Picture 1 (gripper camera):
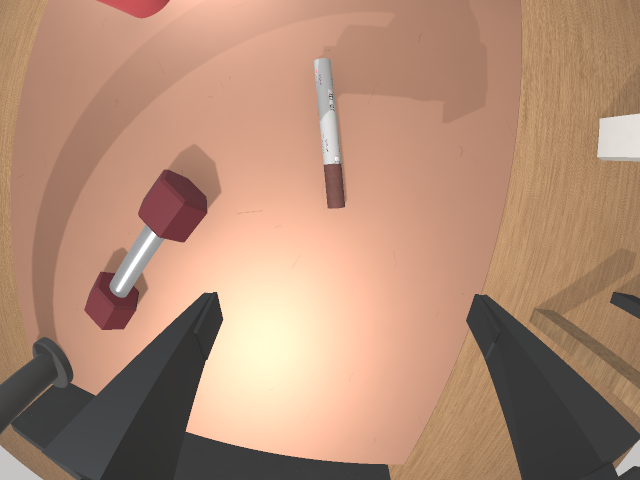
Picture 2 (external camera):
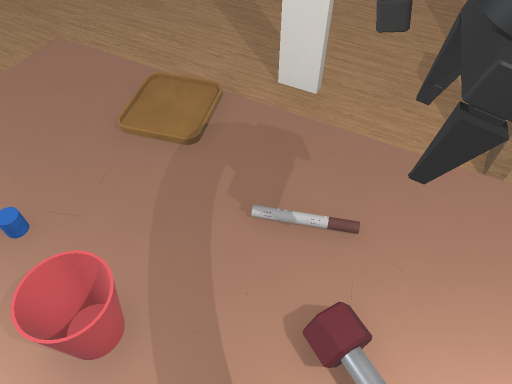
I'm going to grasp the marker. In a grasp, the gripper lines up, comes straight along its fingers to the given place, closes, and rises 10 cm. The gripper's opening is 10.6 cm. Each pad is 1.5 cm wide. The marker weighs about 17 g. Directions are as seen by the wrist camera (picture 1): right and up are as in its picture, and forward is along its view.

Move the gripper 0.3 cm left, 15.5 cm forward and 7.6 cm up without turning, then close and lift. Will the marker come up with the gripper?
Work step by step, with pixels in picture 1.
Open fingertips: (271, 187) and (386, 189)
Their height above the table: 0.8 cm
Way in: clear.
The fingers overlap it by 1.0 cm from their tips.
Width at the pads: 1.6 cm
Once gripped, the pads press on it about 5° from head-on.
Weight: about 17 g
Center of mass: (329, 132)
The pads can hold that.
Answer: Yes

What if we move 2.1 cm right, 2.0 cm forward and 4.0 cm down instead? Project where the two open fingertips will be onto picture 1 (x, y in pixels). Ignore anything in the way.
(278, 375) and (478, 368)

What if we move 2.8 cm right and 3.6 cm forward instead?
(293, 292) and (482, 291)

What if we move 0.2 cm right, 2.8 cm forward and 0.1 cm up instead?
(241, 291) and (448, 293)

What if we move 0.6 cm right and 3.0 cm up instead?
(233, 234) and (484, 238)

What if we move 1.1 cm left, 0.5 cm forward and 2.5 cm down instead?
(205, 354) and (438, 358)

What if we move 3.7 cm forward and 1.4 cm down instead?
(243, 316) and (437, 318)

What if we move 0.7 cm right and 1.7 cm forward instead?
(245, 298) and (465, 299)

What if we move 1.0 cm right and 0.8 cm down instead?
(244, 325) and (487, 322)
